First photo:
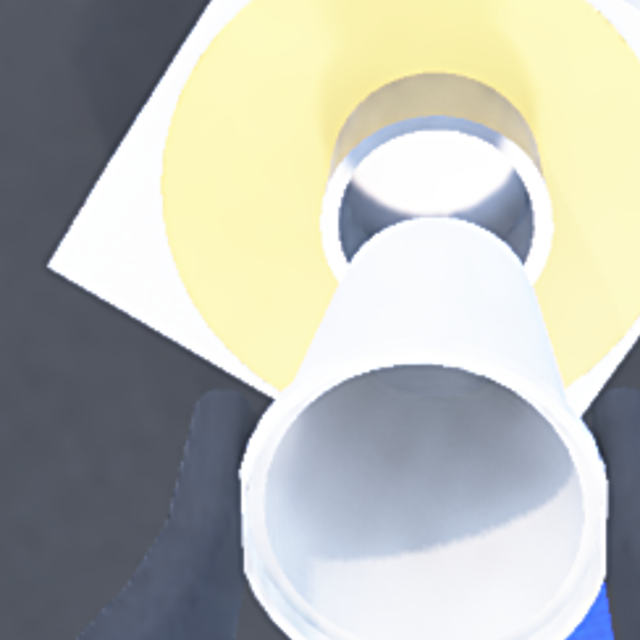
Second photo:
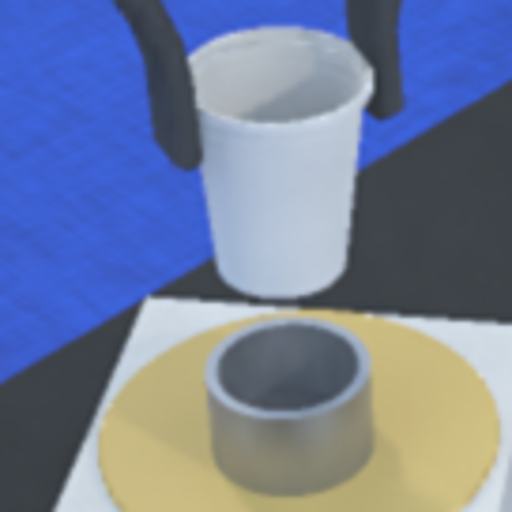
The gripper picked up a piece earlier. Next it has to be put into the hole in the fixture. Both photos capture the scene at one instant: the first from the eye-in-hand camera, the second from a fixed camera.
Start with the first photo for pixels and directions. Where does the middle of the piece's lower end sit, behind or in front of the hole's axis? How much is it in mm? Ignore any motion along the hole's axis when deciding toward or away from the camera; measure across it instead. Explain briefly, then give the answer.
The first photo: leading end at (436, 310), hole at (436, 225)
The second photo: leading end at (281, 260), hole at (287, 366)
Let g be the gap along the axis, d the offset away from the first photo's camera, and s the offset to the right in the first photo
s ≈ -0.1 mm
In the first photo it looks 10.0 mm out along the axis: 0.41 g + 0.91 d = 10.0
In the second photo it looks 19.9 mm out along the axis: 0.8 g + 0.57 d - 0.19 s = 19.9
Solving: g = 25.1 mm, d = -0.3 mm
Final answer: 0.3 mm in front

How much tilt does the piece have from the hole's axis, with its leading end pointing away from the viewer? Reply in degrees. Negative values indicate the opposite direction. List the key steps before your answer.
Leading end at (436, 310)
30 mm back along its center line: (426, 454)
If it were straight, that would be at (438, 454)
The difference has a component of 0.2 px away from the viewer
At about 9.06 px/mm, that's 0.2 / 9.06 = 0.0 mm
Its rear end leans asin(0.0 / 30) = 0° that way
Final answer: 0

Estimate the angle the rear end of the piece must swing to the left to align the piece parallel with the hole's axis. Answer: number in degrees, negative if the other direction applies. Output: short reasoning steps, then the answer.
Leading end at (436, 310)
30 mm back along its center line: (426, 454)
If it were straight, that would be at (438, 454)
The difference has a component of 11.2 px to the left
At about 9.97 px/mm, that's 11.2 / 9.97 = 1.1 mm
Its rear end leans asin(1.1 / 30) = 2° that way, so its leading end points to the right
Final answer: -2
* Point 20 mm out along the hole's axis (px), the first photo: (437, 292)
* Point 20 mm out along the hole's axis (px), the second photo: (281, 282)
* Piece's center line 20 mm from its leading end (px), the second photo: (279, 172)
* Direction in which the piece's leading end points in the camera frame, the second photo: [0.00, 0.89, 0.45]
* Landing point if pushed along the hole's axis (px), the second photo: (289, 368)
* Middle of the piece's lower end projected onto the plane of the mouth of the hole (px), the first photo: (435, 222)
